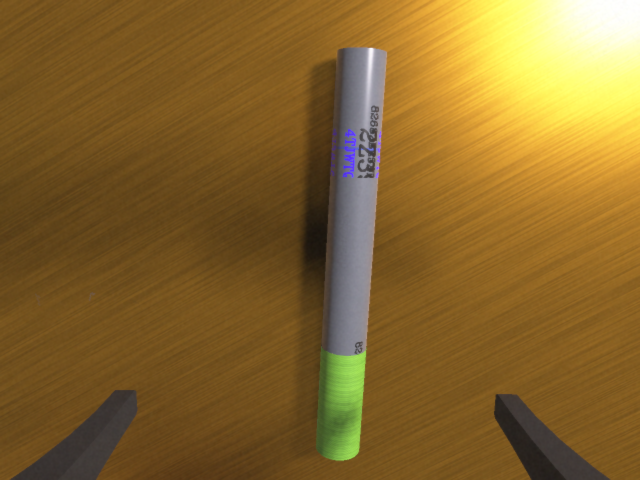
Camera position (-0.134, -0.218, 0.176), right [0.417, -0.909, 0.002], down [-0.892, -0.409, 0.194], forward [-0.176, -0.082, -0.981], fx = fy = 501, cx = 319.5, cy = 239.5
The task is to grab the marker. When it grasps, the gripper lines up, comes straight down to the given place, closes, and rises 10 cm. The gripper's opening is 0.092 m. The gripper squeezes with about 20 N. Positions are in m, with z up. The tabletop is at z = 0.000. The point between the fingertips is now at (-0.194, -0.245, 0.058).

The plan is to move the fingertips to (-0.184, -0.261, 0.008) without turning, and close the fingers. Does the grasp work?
Yes.

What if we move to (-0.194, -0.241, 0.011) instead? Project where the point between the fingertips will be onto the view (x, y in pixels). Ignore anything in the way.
(307, 328)
